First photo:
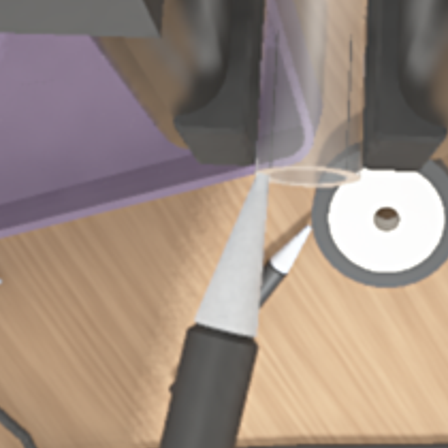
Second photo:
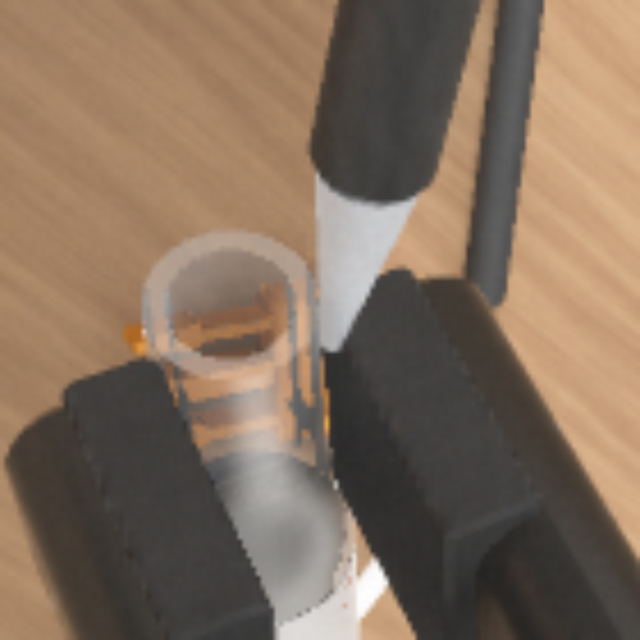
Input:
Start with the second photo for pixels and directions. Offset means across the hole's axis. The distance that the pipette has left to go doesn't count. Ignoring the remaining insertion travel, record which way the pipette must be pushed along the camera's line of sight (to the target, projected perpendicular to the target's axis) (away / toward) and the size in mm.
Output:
Away, 4.4 mm
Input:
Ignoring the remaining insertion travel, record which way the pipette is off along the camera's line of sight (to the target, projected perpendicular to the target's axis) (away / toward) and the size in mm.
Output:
Toward, 4.4 mm
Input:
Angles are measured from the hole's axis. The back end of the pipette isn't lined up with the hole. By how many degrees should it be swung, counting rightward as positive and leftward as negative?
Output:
-10°
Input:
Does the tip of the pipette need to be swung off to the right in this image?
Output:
Yes.
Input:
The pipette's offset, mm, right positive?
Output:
6.7 mm
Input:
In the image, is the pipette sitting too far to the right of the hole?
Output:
Yes
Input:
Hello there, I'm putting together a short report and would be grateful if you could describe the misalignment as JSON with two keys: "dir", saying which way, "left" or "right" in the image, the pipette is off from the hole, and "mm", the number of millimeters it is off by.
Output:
{"dir": "right", "mm": 6.7}
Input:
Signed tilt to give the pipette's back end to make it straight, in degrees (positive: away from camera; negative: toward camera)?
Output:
-7°
